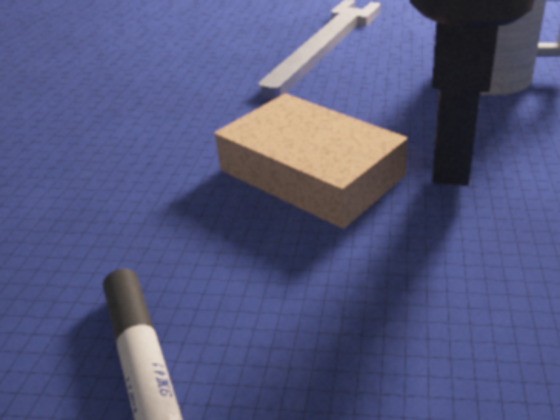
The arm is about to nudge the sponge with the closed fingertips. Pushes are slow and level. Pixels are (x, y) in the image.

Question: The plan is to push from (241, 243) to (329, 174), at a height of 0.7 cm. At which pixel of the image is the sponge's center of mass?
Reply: (311, 154)

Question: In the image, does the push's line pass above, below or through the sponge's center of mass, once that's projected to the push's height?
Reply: Below it

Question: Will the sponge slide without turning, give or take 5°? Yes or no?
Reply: No
